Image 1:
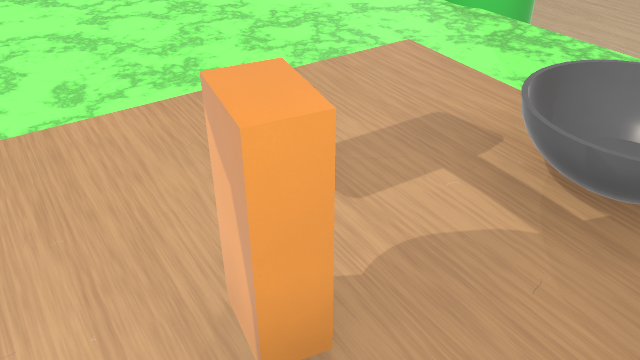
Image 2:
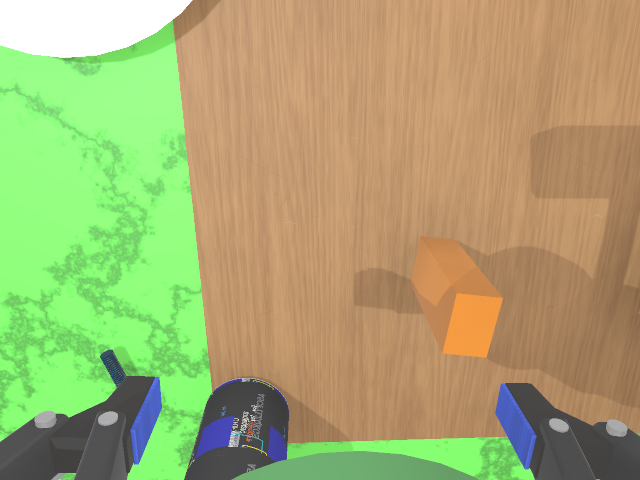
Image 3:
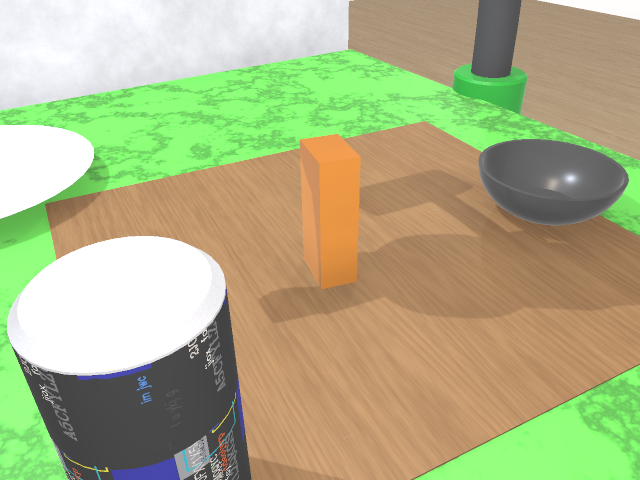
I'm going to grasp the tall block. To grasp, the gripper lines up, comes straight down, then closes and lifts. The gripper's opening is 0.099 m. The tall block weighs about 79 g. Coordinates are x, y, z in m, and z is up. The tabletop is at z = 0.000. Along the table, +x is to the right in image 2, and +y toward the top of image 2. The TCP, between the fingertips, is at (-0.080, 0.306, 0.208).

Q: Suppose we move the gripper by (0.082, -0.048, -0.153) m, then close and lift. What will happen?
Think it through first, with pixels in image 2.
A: Open fingertips: (372, 298) and (530, 302)
Their height above the table: 0.054 m
Way in: clear.
The fingers overlap it by 0.037 m from their tips.
Width at the pads: 0.026 m
Once gripped, the pads press on it about 5° from head-on.
Weight: about 79 g
Center of mass: (449, 289), 0.003 m horizontally from the middle of where it's gripped
The pads can hold that.
Answer: It's held firmly, and lifts cleanly.
